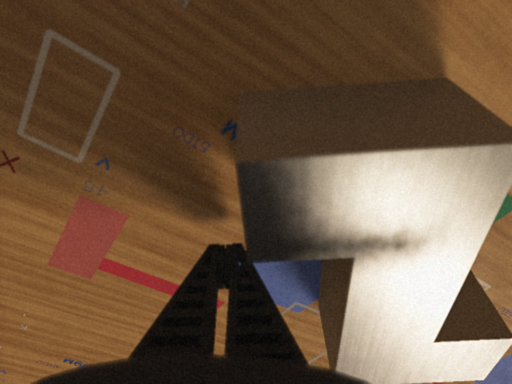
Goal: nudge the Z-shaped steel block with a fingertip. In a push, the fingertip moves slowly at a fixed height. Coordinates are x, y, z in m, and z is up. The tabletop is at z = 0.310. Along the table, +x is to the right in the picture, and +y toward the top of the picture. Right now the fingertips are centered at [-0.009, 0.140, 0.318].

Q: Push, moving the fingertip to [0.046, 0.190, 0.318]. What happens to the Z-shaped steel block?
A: It slides, and turns clockwise by about 45° (seen from above).
